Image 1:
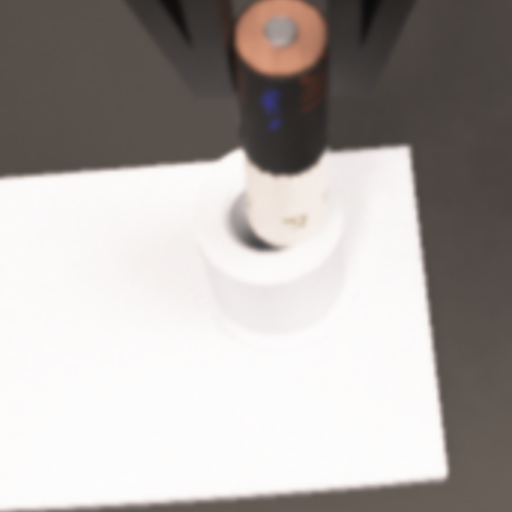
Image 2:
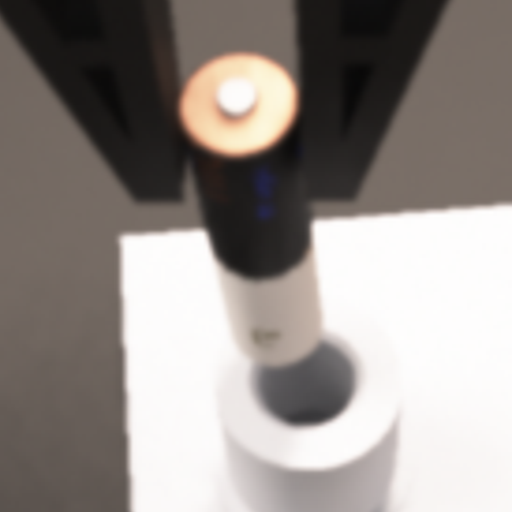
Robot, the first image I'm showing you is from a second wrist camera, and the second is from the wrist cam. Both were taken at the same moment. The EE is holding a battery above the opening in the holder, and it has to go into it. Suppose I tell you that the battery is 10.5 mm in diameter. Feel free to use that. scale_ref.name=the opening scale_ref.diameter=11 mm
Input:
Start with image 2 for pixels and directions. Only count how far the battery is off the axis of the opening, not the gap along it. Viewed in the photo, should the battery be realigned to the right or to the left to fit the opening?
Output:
Right
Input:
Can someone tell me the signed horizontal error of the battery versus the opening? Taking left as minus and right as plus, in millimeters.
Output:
-2.9 mm
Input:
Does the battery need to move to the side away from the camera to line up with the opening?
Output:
No
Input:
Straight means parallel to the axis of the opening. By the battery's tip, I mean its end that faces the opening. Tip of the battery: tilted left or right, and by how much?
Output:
Right by 2°
